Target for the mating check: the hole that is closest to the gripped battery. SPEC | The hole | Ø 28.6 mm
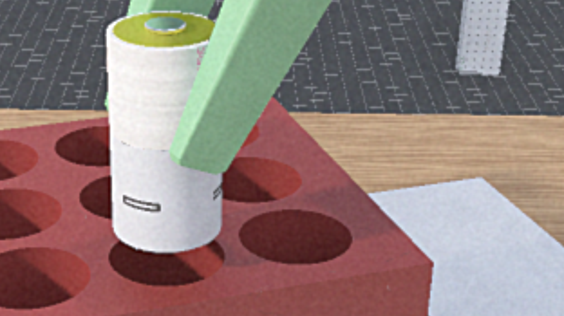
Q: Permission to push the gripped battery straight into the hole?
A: Yes. It's lined up and straight, so slide it straight in.
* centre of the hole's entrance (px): [166, 255]
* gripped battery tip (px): [167, 226]
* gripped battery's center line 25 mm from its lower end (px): [166, 132]
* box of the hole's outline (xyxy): [108, 227, 224, 286]
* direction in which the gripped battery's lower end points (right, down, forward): [0.00, 0.88, 0.47]
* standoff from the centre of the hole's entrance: 8.3 mm
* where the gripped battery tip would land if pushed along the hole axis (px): [167, 256]
